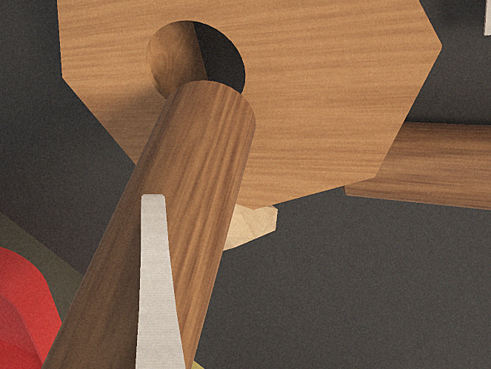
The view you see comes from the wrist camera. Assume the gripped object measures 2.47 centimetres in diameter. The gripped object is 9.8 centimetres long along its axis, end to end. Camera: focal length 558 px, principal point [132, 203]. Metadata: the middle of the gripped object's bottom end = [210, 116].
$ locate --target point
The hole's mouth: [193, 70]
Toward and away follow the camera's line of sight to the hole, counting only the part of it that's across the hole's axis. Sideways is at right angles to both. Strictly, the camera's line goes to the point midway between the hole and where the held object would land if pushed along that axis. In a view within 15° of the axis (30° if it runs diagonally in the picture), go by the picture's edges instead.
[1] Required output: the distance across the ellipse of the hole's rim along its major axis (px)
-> 106

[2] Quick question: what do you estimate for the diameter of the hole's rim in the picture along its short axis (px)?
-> 86

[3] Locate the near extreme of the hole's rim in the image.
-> [217, 29]

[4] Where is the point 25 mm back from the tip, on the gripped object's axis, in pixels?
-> [187, 179]

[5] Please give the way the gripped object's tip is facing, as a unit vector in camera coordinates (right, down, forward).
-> [0.31, -0.69, 0.65]

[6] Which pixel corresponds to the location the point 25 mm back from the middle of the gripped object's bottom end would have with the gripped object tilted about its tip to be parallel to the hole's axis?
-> [175, 177]

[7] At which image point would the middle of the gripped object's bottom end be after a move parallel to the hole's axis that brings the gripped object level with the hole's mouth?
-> [217, 103]

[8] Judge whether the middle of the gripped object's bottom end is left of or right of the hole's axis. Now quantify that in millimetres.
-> 10 mm right

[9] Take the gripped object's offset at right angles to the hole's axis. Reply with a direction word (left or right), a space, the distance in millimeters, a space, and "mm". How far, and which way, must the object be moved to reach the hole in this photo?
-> left 10 mm

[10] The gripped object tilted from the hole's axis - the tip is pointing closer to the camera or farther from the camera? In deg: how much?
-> 3.5° farther

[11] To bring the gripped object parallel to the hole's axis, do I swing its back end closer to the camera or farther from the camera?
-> Farther

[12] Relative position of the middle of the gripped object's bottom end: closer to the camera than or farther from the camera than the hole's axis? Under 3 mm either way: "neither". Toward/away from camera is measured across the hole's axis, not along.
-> Farther

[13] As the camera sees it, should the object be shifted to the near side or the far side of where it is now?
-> the near side

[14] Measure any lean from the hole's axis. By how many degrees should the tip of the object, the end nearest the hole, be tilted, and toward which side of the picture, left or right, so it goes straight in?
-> 6.0° to the right

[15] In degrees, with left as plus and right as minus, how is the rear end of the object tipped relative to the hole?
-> -6.0°
